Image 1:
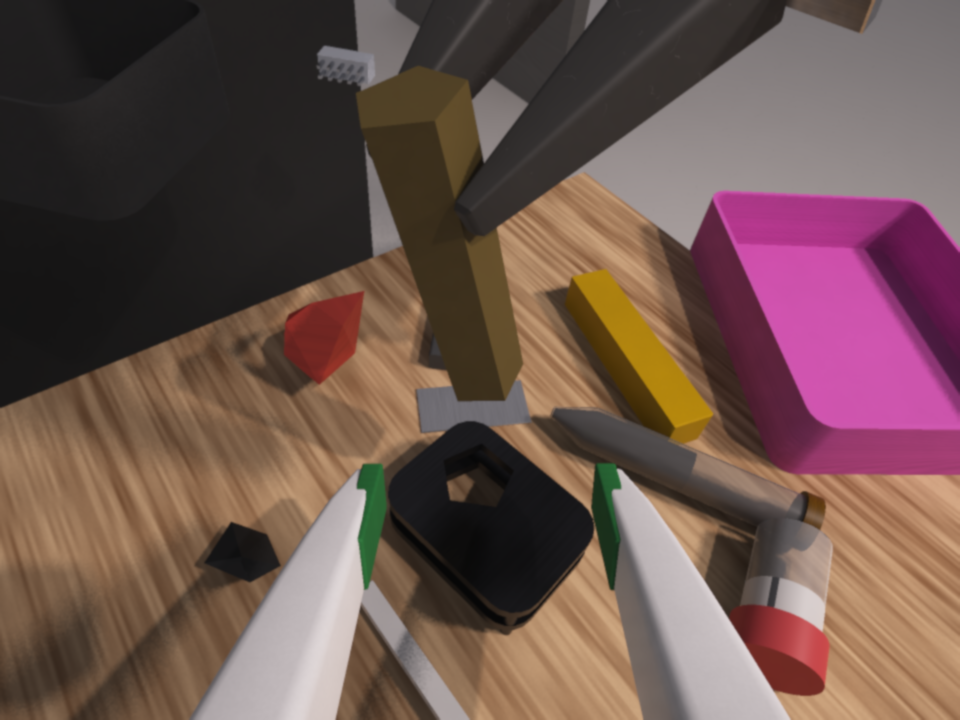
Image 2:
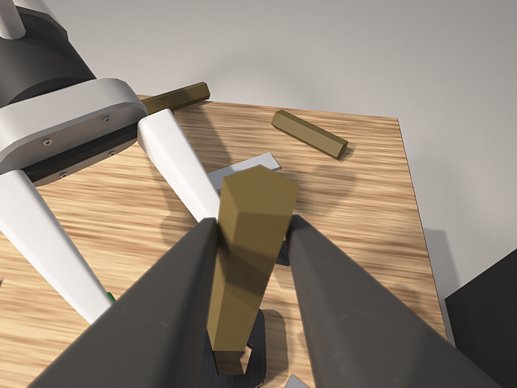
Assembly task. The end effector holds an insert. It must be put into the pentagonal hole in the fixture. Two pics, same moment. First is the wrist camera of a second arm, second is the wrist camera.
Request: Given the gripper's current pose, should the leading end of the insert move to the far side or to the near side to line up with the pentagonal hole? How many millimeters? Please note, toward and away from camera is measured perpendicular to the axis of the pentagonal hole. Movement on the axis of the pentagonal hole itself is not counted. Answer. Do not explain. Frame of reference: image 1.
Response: 1.9 mm to the near side
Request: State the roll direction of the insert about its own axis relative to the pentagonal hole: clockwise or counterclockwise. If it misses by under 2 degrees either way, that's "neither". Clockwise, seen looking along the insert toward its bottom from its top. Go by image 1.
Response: neither
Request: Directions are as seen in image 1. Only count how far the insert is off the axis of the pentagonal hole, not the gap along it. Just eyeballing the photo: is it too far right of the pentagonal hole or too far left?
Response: It's too far left.
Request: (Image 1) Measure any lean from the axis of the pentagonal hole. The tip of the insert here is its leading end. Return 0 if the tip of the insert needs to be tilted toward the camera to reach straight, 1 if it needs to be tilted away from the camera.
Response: 0
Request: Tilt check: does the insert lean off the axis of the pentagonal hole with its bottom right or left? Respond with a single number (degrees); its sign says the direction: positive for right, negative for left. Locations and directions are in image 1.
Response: +14.2
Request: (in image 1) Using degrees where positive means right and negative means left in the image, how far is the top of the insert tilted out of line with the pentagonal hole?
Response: -14.2°
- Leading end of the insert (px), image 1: (484, 374)
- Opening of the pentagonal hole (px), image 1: (477, 475)
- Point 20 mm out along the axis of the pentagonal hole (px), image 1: (481, 449)
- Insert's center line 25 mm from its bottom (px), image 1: (470, 323)
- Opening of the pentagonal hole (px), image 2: (231, 353)
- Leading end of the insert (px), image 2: (228, 329)
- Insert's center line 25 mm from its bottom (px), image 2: (234, 304)
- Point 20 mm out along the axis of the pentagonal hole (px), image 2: (229, 347)
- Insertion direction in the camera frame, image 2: [0.00, 0.62, 0.78]
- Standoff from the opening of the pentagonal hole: 62.8 mm
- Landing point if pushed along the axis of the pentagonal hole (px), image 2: (236, 353)
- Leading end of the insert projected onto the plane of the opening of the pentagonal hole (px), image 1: (471, 470)
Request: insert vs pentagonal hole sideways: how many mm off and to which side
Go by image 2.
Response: 3.0 mm, right
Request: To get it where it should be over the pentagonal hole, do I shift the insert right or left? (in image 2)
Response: left
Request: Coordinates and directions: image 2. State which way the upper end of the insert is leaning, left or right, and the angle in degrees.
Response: Right, 9.9 degrees
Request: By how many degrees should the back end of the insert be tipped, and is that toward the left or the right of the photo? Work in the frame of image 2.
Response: 9.9°, toward the left.
